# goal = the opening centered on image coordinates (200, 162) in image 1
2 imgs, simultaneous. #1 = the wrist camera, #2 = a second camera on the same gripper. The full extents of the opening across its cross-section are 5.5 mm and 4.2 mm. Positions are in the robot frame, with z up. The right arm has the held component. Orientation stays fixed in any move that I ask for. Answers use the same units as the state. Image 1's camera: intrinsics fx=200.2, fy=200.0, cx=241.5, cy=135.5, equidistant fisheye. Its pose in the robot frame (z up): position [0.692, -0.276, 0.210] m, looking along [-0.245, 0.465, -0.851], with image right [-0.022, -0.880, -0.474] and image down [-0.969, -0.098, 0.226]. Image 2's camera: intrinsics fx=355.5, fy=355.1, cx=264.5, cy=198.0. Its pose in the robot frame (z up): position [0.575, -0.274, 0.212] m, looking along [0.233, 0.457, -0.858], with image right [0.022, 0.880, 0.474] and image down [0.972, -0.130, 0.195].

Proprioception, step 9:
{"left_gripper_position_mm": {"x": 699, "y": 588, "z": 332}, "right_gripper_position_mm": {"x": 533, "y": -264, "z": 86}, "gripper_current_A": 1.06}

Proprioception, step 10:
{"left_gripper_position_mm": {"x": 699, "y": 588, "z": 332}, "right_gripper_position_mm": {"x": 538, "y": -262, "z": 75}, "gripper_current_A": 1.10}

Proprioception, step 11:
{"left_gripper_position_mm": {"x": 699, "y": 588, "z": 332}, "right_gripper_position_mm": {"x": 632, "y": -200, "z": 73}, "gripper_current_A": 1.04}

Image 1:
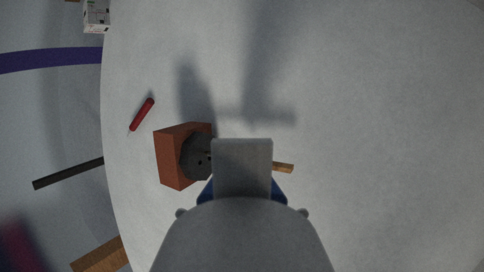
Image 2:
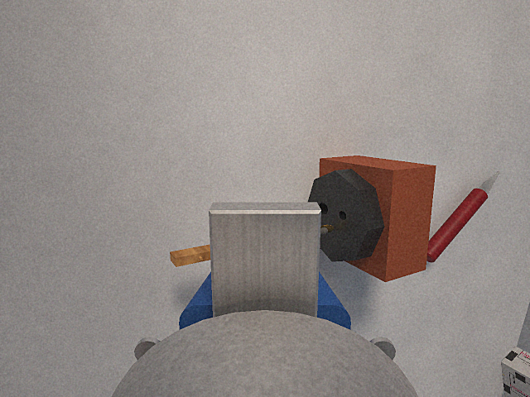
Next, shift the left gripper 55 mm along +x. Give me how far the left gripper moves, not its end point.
{"x": 55, "y": 0, "z": 0}

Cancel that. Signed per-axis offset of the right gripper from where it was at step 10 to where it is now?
{"x": 94, "y": 62, "z": -2}

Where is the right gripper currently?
{"x": 632, "y": -200, "z": 73}
